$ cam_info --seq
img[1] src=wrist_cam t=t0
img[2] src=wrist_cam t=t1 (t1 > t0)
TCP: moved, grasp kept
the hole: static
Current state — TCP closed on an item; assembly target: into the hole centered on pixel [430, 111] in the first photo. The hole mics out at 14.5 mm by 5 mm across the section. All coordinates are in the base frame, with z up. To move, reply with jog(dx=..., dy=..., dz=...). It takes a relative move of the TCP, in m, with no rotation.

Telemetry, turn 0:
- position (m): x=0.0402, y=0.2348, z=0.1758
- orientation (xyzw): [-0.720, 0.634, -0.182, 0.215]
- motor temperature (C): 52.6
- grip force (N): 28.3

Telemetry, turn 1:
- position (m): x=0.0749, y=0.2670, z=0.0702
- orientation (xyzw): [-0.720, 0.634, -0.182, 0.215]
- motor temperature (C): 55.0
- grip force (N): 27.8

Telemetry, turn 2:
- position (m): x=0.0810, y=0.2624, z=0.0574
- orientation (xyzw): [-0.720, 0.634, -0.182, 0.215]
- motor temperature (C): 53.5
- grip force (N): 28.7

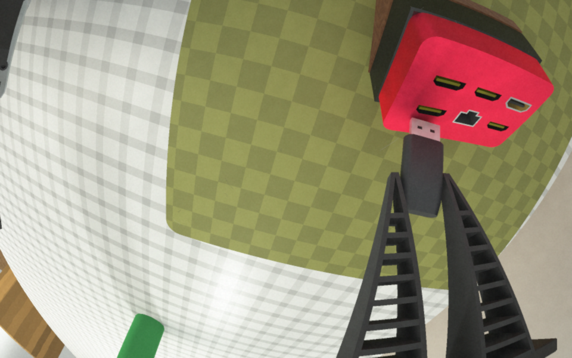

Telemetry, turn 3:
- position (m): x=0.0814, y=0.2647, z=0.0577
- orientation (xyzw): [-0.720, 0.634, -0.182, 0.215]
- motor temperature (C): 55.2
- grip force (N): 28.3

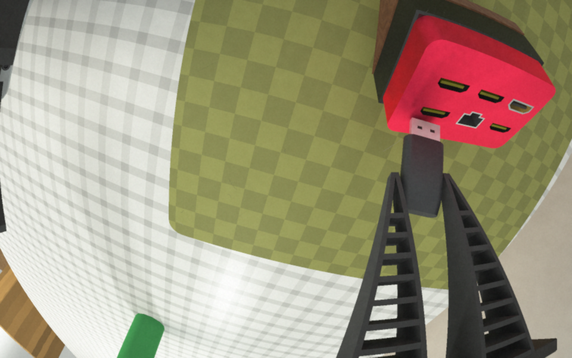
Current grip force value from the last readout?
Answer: 28.3 N
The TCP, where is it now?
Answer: x=0.0814, y=0.2647, z=0.0577
